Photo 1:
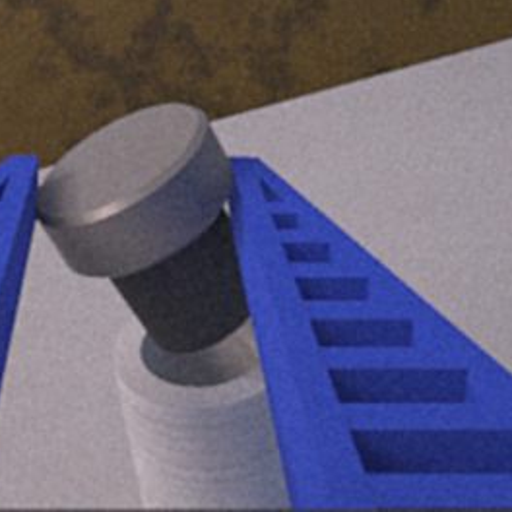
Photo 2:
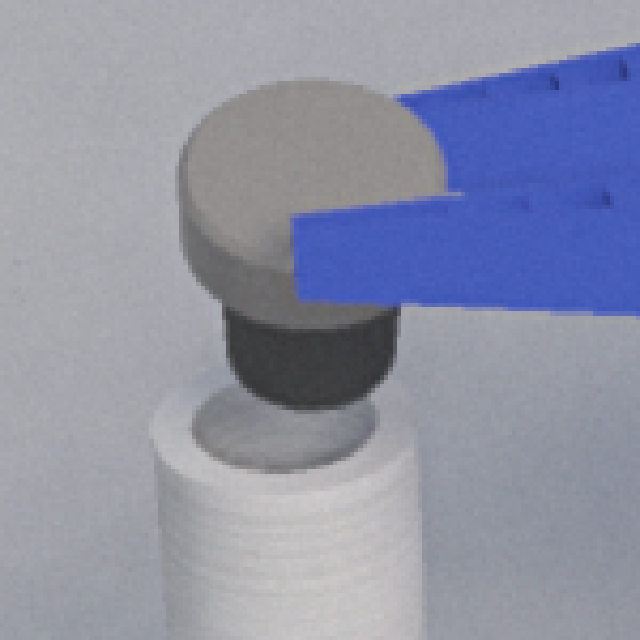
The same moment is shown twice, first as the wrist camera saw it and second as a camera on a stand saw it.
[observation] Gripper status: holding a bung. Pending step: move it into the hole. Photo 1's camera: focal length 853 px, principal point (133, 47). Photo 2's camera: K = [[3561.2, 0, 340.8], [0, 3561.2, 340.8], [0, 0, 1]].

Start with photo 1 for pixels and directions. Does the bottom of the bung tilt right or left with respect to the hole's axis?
Right
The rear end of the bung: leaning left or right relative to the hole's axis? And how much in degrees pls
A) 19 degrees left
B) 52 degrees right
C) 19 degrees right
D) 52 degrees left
A
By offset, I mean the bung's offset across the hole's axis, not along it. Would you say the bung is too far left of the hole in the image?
No
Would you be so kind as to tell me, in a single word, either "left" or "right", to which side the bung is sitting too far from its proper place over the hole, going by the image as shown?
right
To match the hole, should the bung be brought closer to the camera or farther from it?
Farther
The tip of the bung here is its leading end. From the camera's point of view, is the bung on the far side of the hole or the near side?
The near side
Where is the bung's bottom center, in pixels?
(205, 306)
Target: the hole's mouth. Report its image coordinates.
(204, 342)
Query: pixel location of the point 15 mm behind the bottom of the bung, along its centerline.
(161, 233)
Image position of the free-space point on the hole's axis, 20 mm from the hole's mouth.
(186, 235)
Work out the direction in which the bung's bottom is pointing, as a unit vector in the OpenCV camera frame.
[0.47, 0.84, 0.28]
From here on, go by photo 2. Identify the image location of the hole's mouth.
(284, 422)
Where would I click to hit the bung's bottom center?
(311, 346)
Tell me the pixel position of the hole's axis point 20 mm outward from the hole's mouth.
(275, 271)
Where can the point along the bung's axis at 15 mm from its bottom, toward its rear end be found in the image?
(311, 258)
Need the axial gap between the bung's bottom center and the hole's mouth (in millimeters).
9.2
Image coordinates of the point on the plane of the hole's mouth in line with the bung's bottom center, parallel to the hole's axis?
(315, 414)
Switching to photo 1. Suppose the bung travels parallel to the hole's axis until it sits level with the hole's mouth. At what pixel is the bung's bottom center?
(213, 355)
